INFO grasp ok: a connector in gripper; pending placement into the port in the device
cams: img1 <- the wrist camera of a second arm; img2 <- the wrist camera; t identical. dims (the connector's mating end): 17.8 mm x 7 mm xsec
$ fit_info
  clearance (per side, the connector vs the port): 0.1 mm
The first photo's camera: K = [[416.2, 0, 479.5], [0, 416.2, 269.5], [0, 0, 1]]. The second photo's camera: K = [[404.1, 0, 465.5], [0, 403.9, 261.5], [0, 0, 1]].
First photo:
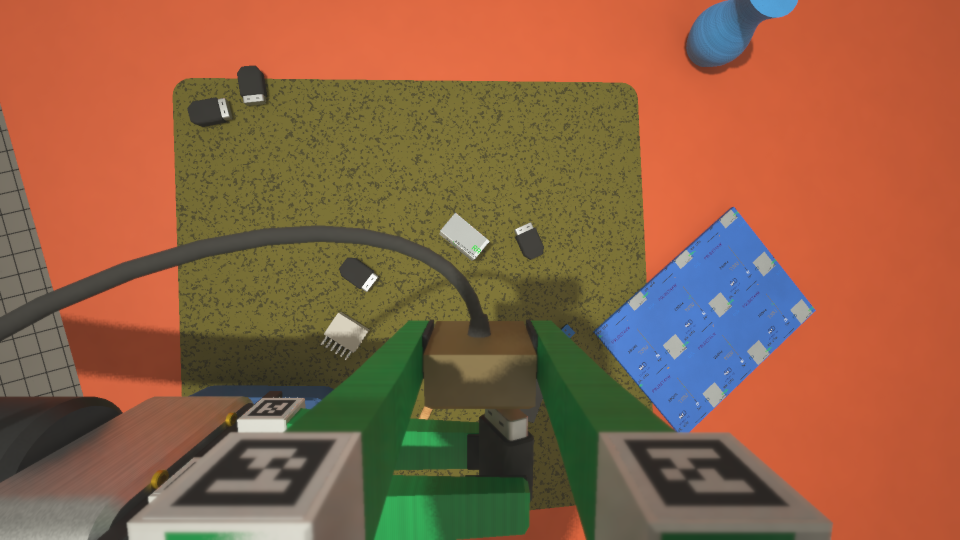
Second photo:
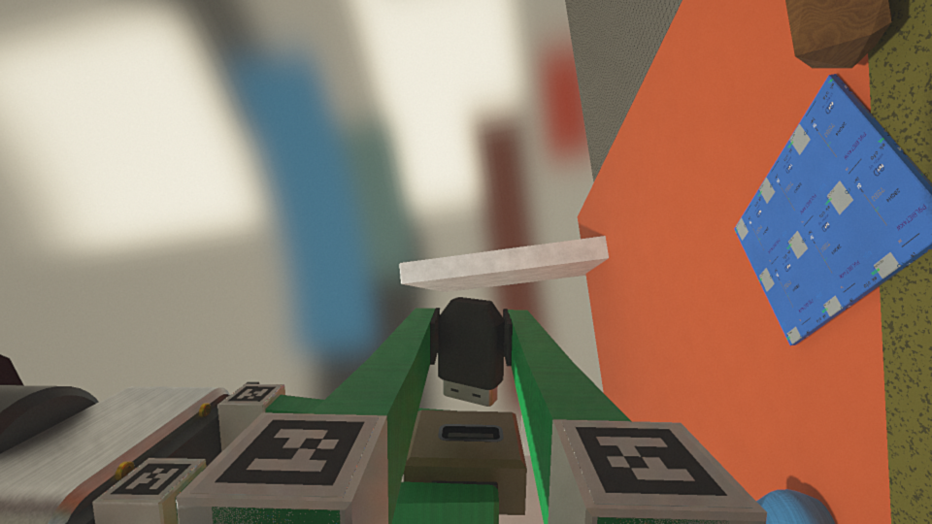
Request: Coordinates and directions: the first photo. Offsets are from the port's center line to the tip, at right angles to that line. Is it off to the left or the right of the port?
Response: right
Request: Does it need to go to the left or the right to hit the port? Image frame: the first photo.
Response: left
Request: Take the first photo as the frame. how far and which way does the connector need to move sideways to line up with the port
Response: 8.3 mm left
